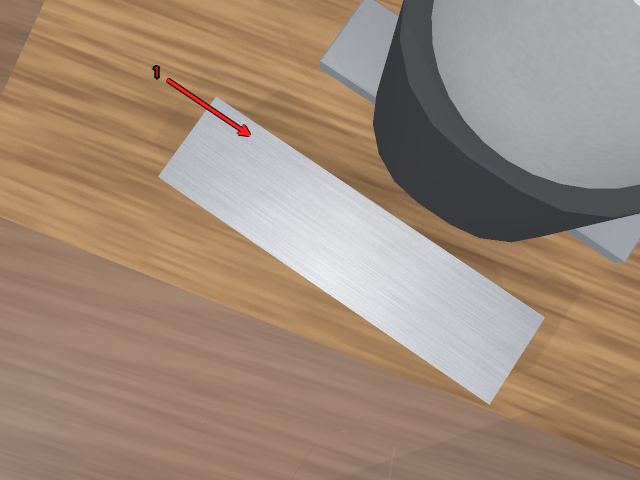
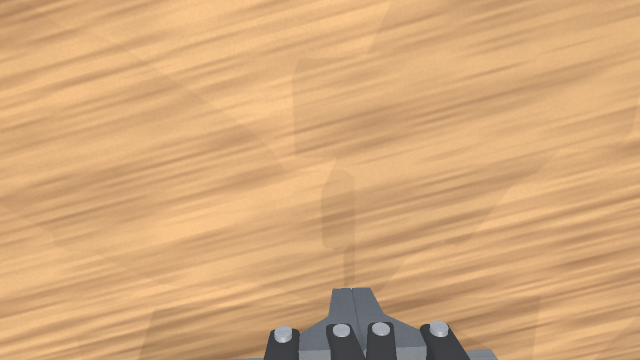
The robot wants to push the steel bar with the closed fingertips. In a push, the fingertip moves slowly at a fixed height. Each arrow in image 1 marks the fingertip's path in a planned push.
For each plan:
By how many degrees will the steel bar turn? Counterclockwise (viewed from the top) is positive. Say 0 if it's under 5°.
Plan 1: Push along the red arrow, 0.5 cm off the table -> 0
